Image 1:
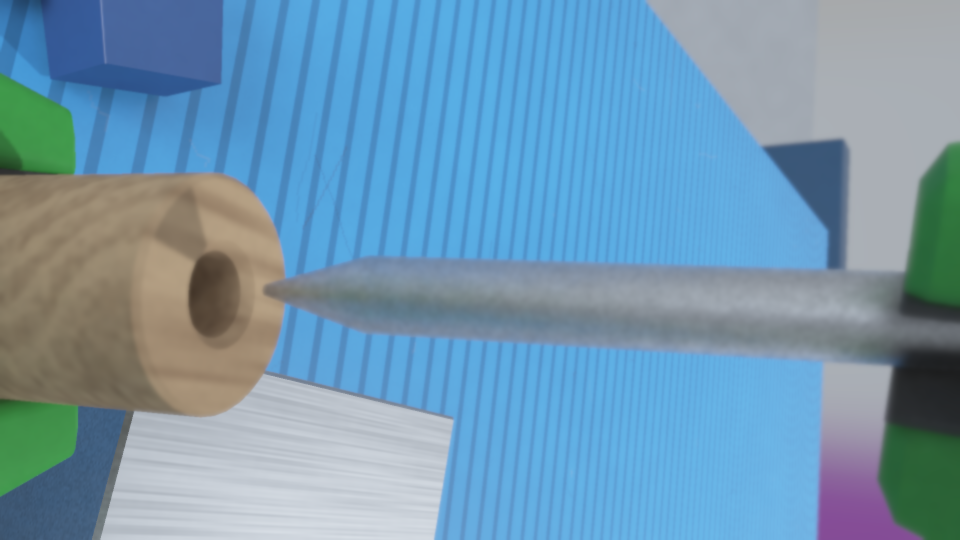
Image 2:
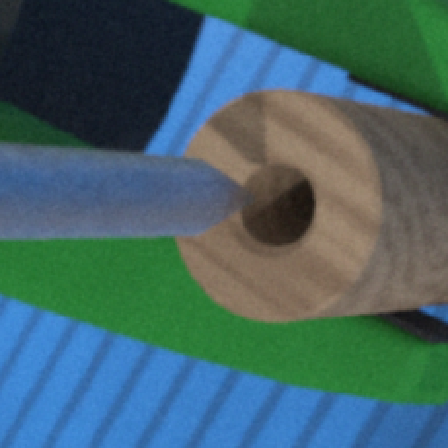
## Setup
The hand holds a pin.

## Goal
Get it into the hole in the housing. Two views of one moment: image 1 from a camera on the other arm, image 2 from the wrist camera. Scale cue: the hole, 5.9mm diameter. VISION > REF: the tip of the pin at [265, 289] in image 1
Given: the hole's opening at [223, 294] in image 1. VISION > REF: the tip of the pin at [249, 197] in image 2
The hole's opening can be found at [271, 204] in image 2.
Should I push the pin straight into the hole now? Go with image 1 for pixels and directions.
Yes. It's lined up and straight, so slide it straight in.
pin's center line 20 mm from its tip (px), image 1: [565, 303]
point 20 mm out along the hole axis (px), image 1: [510, 305]
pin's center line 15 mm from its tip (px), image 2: [118, 194]
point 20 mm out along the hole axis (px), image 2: [96, 197]
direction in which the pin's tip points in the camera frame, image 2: [0.28, 0.03, 0.96]
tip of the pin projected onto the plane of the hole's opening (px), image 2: [273, 199]
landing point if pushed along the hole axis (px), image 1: [223, 288]
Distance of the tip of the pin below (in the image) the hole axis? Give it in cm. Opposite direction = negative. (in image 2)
0.0
